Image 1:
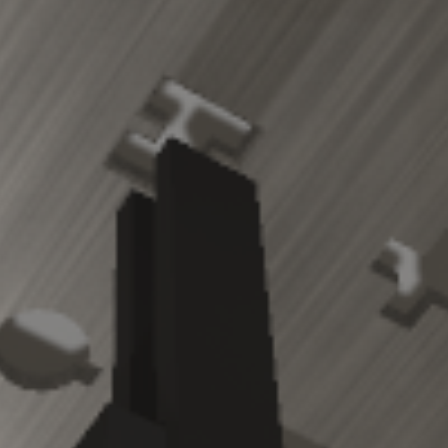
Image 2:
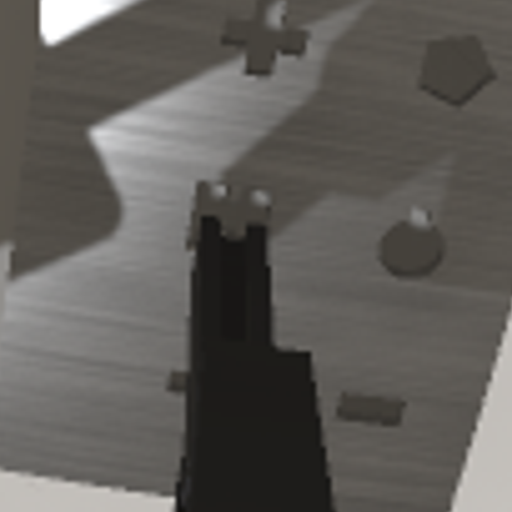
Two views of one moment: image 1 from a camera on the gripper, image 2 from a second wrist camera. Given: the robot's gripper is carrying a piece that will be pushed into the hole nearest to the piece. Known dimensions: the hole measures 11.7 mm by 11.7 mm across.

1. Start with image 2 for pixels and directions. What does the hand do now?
It's lined up and straight, so slide it straight in.
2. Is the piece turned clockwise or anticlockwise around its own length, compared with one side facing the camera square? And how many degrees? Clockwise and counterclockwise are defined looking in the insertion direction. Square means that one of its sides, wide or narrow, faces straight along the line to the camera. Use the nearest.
10° clockwise
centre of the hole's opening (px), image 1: [183, 148]
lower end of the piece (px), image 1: [186, 196]
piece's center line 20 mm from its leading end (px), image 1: [190, 306]
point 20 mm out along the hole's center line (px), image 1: [188, 247]
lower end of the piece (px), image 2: [229, 249]
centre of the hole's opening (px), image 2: [229, 221]
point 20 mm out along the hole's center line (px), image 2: [228, 278]
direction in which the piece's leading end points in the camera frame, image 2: [-0.01, -0.36, 0.93]
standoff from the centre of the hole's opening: 10 mm
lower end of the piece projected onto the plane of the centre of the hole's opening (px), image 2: [229, 221]
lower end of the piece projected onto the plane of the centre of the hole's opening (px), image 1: [183, 148]
